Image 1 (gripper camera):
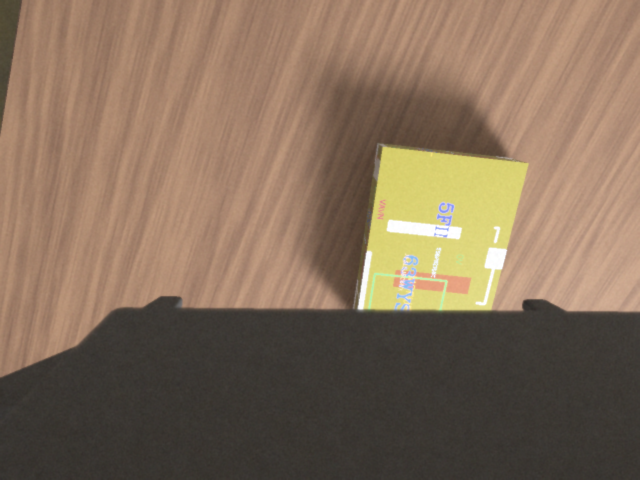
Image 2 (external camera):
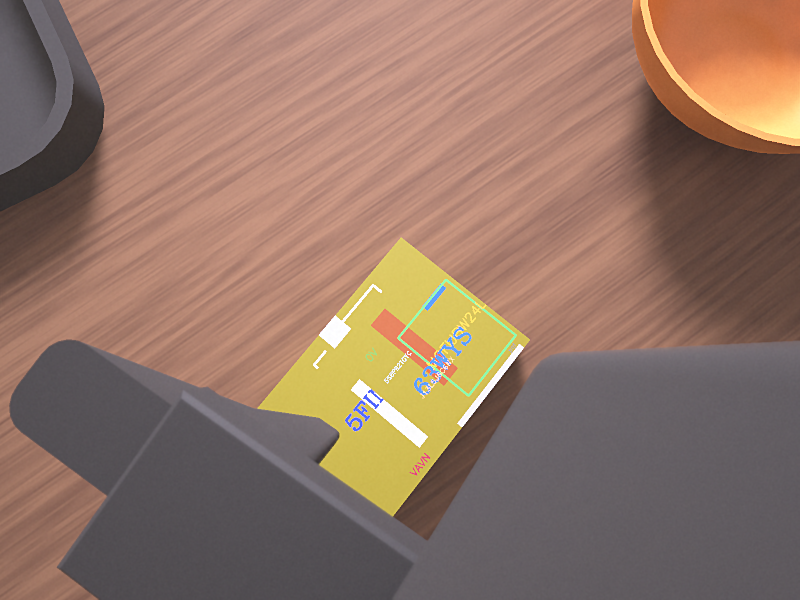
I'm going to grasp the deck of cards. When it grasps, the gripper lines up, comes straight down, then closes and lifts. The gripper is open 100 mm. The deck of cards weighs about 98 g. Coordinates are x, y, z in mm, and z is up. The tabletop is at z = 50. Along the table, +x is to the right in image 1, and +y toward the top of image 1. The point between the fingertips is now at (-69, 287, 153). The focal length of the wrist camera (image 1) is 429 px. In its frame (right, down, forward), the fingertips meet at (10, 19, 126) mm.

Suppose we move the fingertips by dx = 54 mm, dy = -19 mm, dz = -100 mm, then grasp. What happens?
It's held firmly, and lifts cleanly.

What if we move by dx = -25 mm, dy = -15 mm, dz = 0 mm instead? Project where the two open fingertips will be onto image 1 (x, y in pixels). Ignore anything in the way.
(106, 345) and (434, 347)

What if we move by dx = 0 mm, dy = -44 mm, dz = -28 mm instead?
(215, 372) and (473, 374)

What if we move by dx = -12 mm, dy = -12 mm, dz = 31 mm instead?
(94, 407) and (520, 410)

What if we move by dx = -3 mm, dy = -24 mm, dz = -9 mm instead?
(188, 356) and (490, 358)
